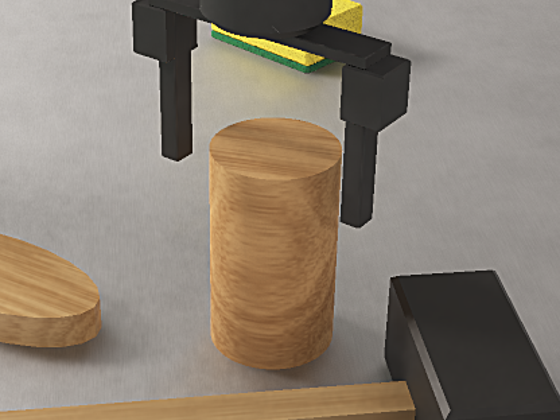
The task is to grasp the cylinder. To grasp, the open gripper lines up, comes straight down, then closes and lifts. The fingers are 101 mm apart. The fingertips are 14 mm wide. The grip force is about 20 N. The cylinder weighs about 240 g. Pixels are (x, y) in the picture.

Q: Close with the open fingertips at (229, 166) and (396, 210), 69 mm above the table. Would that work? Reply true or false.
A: false
